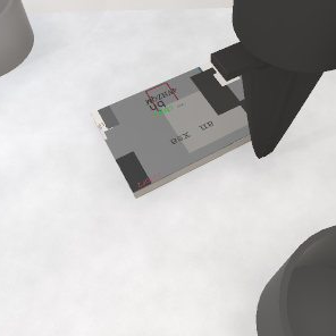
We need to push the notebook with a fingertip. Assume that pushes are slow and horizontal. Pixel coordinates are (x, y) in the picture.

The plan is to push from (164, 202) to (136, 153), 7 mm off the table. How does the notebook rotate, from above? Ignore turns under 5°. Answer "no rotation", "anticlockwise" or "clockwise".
clockwise

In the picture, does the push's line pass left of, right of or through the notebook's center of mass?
Left of it

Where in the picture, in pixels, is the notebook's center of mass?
(184, 120)
